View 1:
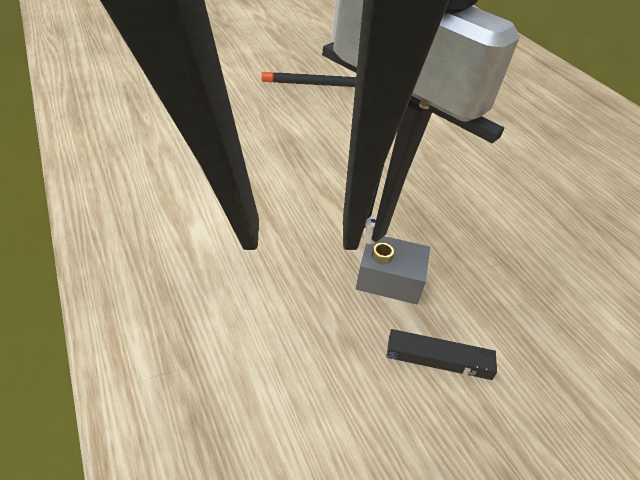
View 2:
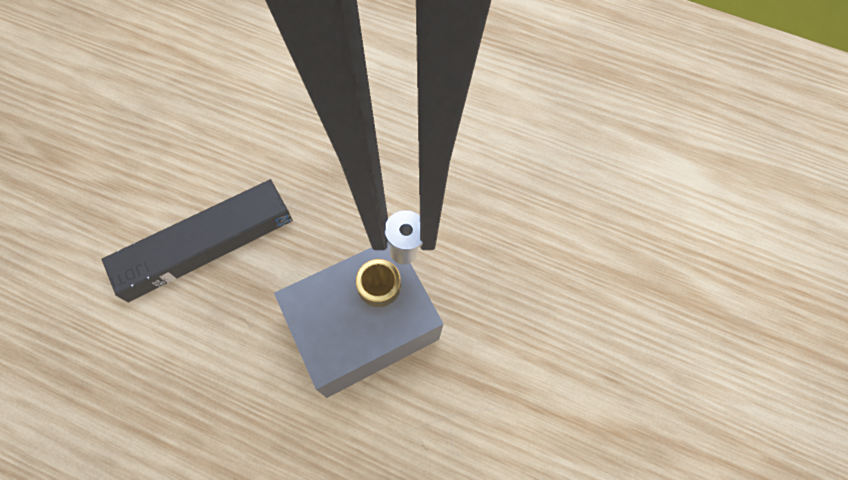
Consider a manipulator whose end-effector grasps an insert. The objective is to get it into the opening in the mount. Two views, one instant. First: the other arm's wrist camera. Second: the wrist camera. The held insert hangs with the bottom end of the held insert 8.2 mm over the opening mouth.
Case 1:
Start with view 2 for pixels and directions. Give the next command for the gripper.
Swing the insert's tail end 3 deg left, pivoting on its leading end. Move the insert 8 mm left and 6 mm towards the camera. Then slide it straight in.
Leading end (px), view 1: [370, 239]
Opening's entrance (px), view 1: [383, 249]
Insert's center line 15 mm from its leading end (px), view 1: [373, 222]
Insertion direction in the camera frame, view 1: [-0.08, 0.71, 0.70]
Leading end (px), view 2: [403, 251]
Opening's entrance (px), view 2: [378, 279]
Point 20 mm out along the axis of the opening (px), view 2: [374, 256]
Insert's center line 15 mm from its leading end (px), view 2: [405, 231]
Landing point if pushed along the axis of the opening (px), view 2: [403, 260]
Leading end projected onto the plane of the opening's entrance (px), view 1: [368, 248]
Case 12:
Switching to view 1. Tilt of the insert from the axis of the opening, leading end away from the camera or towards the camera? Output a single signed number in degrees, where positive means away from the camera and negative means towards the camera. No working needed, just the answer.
-1
